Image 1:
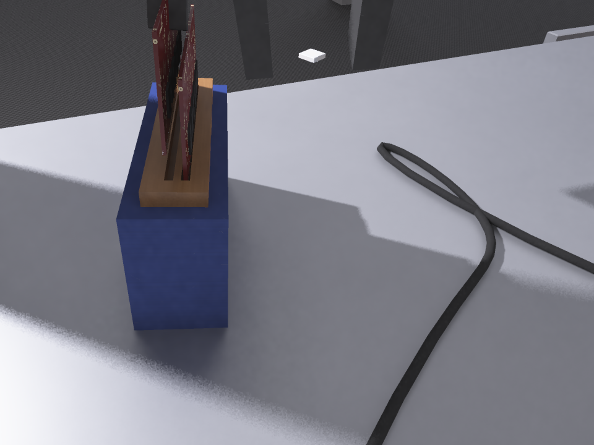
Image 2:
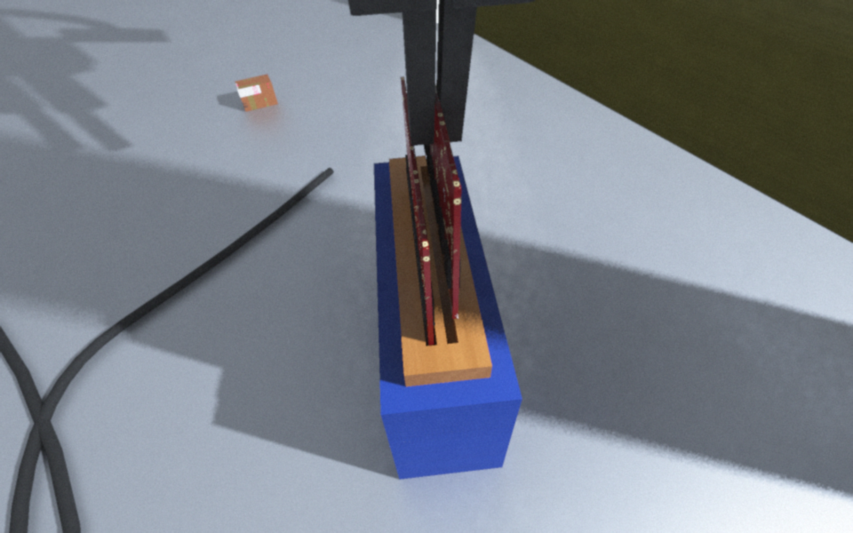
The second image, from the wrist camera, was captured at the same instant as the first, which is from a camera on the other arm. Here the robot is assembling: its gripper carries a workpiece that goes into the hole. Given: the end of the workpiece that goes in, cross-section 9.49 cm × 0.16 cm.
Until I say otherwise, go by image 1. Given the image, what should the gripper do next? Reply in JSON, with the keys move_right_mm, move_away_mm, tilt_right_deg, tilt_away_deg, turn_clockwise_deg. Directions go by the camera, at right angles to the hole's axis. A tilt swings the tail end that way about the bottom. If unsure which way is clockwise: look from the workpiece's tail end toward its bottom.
{"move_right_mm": 0.9, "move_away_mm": 0.3, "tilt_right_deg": 0, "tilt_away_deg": 0, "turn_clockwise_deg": 0}
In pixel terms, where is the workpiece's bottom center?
(173, 103)
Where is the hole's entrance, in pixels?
(176, 124)
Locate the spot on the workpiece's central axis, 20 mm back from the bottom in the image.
(170, 62)
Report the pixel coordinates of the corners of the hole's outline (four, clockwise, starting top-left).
(179, 84), (186, 84), (173, 179), (164, 179)
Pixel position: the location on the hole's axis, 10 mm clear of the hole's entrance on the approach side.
(175, 105)
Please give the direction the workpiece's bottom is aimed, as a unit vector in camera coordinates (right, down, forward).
[-0.09, 0.79, 0.61]
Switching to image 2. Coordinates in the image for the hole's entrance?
(435, 237)
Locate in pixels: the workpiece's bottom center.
(437, 215)
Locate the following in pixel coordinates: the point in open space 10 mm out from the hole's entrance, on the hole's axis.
(435, 219)
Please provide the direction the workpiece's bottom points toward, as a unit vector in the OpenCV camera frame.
[0.04, 0.66, 0.75]
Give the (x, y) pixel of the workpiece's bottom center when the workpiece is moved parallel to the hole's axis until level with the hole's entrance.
(437, 237)
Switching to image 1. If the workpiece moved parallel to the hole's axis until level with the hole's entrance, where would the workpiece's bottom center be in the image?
(174, 125)
